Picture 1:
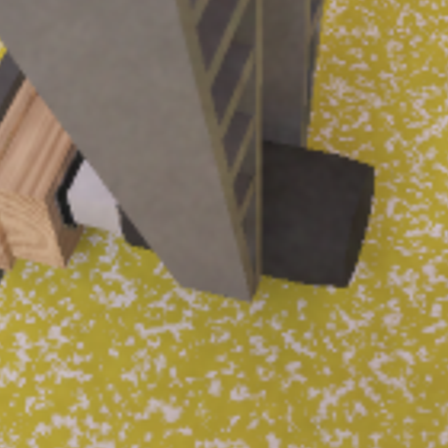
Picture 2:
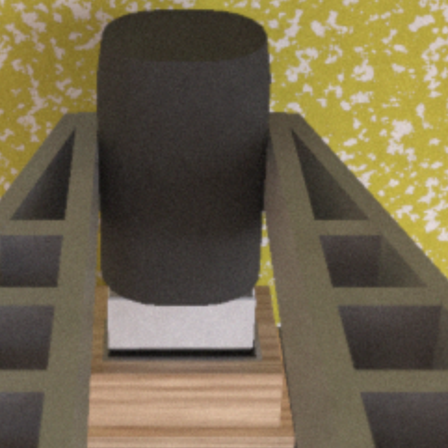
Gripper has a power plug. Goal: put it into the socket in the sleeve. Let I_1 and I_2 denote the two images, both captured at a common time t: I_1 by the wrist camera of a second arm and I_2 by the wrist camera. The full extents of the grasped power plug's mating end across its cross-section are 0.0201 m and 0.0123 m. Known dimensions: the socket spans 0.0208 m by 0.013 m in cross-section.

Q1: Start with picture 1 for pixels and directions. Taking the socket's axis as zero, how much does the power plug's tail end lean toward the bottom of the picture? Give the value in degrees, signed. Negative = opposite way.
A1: 0
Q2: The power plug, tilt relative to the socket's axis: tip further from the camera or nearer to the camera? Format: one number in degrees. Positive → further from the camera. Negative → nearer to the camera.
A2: 0
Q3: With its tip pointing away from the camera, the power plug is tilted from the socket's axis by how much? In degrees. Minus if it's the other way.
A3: 0
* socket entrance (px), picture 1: (86, 170)
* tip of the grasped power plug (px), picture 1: (94, 170)
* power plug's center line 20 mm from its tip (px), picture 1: (208, 195)
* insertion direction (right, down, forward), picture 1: [-0.96, -0.14, 0.25]
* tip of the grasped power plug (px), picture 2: (179, 320)
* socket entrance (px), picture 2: (180, 327)
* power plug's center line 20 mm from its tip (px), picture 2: (181, 203)
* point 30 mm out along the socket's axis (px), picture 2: (184, 148)
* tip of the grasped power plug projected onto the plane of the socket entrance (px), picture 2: (179, 328)
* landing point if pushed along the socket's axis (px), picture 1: (86, 168)
